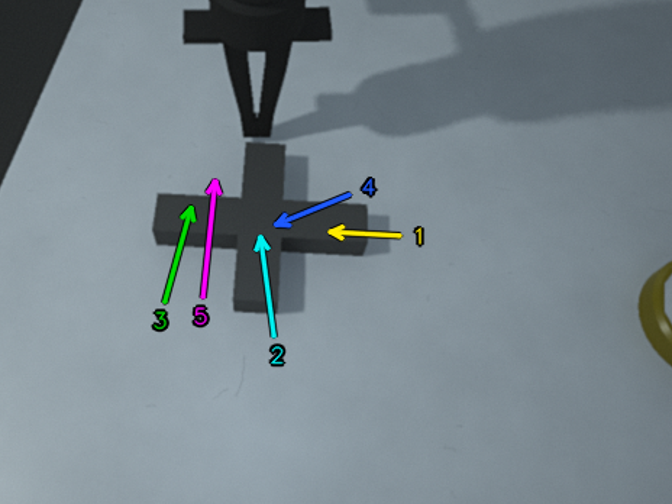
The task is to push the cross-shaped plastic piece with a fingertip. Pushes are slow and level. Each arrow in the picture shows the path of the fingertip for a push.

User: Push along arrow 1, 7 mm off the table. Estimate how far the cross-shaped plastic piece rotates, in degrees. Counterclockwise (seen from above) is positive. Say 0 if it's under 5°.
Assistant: 0
